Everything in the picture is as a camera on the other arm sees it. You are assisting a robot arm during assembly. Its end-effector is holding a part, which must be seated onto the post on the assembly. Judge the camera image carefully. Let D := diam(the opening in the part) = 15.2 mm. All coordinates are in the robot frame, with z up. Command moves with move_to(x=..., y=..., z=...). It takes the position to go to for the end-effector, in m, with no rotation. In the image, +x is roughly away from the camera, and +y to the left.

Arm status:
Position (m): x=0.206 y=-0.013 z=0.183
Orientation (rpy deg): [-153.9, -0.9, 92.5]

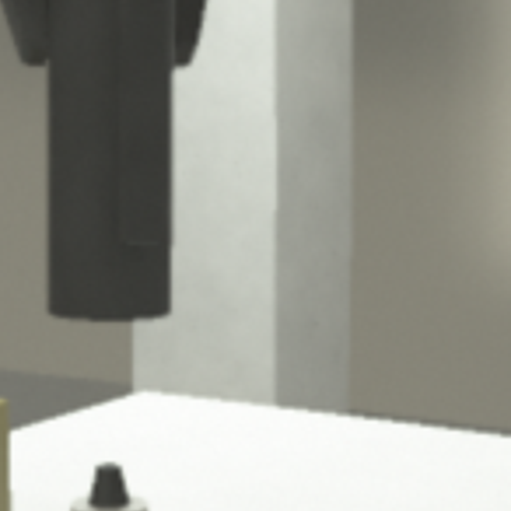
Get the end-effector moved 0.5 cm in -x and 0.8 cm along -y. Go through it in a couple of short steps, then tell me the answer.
Now at x=0.206 y=-0.013 z=0.183
Move by x=-0.005 y=-0.008 z=0.000
x: 0.206 - 0.005 = 0.201
y: -0.013 - 0.008 = -0.021
z: 0.183 + 0.000 = 0.183
So: move_to(x=0.201, y=-0.021, z=0.183)
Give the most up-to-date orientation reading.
[-153.9, -0.9, 92.5]
